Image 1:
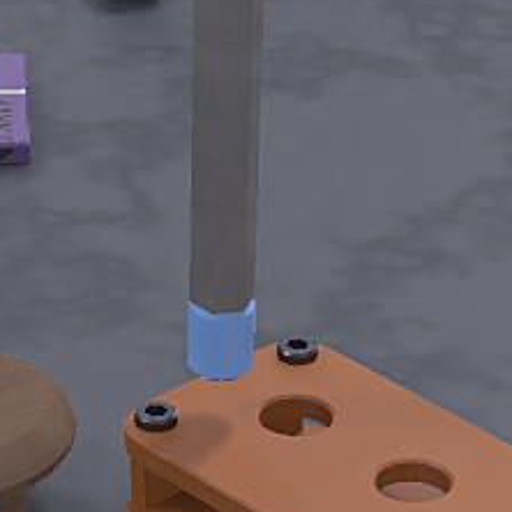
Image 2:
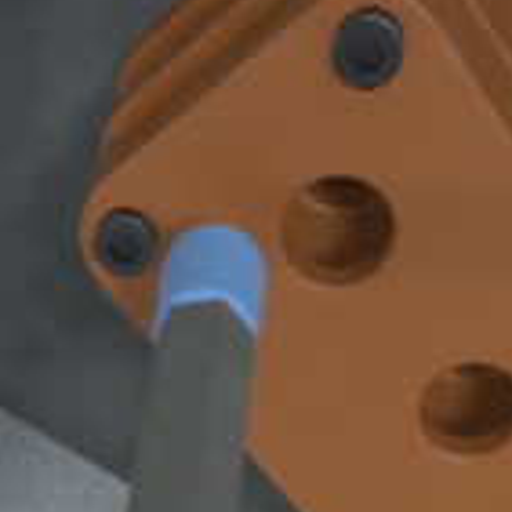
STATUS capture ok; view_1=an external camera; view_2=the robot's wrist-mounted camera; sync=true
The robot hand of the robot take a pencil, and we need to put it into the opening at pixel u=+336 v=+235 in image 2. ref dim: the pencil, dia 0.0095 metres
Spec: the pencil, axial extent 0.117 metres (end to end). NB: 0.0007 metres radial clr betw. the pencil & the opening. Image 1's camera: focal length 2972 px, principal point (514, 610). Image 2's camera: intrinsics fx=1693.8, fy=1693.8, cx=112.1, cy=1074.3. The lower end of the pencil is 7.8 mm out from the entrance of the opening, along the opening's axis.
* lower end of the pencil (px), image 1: (220, 367)
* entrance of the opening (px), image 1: (295, 414)
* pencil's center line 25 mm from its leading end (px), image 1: (223, 216)
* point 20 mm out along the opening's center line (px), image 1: (297, 295)
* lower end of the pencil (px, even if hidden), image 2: (214, 267)
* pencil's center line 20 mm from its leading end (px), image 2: (196, 401)
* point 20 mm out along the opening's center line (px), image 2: (323, 356)
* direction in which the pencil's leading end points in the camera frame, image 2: [0.11, -0.84, 0.54]
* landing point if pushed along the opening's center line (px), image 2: (222, 223)
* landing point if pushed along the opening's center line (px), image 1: (220, 413)

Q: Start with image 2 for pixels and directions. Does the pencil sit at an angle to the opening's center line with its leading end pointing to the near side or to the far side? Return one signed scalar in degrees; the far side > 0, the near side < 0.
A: -1.7

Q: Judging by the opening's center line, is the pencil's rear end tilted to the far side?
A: yes

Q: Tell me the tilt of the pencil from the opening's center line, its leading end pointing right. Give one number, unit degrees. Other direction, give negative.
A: -1.2

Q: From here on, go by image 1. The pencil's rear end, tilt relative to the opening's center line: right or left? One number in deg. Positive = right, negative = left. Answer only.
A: +1.2
